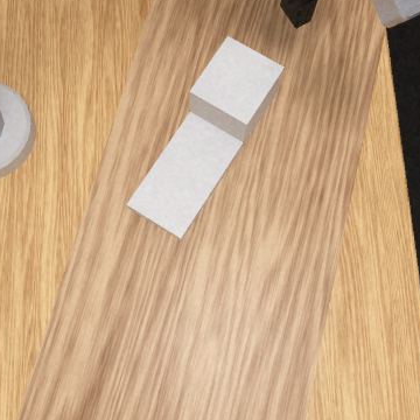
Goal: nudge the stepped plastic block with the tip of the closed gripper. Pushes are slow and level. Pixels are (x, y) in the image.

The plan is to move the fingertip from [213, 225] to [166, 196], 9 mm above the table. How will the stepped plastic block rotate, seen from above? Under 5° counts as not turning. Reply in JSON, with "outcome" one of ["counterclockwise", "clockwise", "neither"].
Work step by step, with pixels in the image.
In the image, it goes mostly left.
The center of mass is at [220, 117]. Projected to the push's height, it's at [220, 122].
The push's line passes below the center of mass.
Pushing left, below the center of mass, turns it clockwise.
Answer: {"outcome": "clockwise"}
